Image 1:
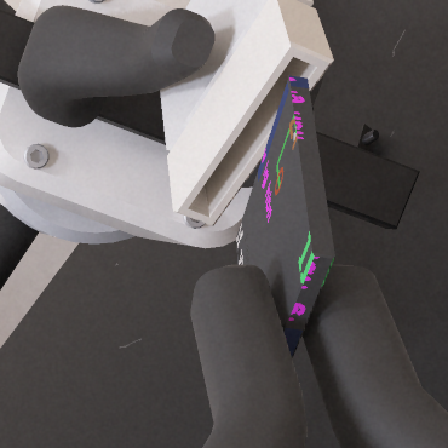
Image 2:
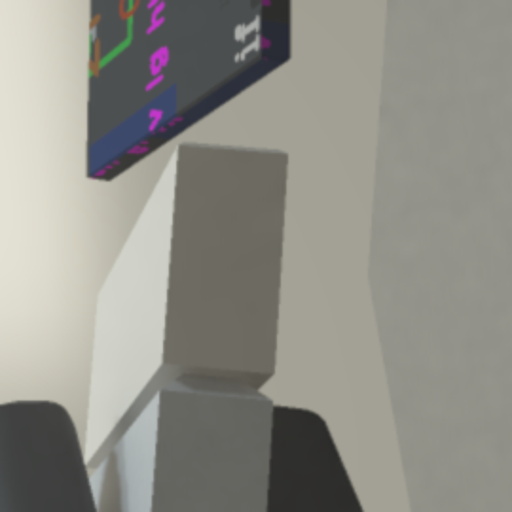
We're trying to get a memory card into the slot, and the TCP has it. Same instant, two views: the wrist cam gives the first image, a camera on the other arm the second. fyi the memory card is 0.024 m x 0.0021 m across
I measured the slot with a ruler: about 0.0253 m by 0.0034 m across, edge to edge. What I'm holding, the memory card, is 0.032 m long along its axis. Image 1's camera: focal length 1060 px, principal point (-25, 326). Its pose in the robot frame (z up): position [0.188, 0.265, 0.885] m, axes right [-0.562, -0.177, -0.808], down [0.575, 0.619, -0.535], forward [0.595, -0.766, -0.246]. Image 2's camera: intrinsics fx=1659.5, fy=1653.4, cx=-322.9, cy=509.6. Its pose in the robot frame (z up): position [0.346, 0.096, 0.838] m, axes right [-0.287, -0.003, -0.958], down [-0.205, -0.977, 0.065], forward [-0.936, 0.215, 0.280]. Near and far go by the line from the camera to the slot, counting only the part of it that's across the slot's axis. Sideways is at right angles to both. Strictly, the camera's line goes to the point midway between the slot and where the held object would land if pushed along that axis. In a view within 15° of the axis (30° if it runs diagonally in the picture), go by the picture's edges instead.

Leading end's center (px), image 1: (269, 162)
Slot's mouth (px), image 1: (248, 142)
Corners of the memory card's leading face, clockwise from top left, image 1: (289, 74), (307, 77), (252, 238), (236, 236)
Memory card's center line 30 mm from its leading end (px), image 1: (285, 332)
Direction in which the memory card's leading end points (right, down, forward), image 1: [0.14, -0.69, 0.71]
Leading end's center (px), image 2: (178, 126)
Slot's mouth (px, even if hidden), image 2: (181, 228)
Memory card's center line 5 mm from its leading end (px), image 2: (179, 58)
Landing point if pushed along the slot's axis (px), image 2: (169, 243)
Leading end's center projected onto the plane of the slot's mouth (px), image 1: (260, 123)
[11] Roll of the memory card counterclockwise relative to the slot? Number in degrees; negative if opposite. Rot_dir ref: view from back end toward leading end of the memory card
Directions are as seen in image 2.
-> 17
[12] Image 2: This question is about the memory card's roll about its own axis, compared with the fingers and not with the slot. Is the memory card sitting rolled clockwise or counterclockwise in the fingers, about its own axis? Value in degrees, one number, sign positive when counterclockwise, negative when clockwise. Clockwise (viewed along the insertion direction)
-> -5
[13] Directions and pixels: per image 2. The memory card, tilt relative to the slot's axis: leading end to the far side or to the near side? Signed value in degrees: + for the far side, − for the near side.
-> 3
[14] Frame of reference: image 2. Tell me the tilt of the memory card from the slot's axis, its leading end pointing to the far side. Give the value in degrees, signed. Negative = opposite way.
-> 3
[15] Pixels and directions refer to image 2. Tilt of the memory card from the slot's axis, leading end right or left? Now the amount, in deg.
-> Right, 3°
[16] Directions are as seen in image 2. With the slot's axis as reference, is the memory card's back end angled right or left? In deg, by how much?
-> Left, 3°
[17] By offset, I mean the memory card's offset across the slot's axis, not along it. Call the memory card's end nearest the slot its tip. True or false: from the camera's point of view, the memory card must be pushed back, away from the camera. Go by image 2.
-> False
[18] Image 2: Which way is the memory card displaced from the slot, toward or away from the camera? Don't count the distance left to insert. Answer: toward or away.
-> away
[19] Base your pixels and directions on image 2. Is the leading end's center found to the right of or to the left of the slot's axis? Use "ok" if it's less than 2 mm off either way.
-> ok
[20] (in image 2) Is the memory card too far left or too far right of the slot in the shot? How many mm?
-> Left, 0.7 mm
